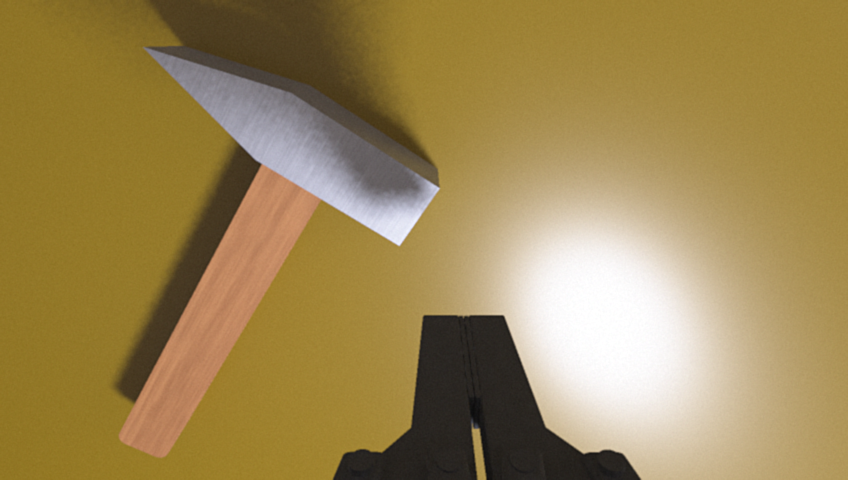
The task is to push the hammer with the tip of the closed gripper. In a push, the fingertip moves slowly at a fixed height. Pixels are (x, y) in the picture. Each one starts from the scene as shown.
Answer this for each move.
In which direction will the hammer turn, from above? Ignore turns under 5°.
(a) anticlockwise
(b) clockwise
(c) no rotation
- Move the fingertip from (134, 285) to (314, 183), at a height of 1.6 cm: a
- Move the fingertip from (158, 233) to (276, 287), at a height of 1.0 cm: a
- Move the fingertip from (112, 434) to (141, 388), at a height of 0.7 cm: c
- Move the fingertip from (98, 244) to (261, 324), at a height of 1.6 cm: a
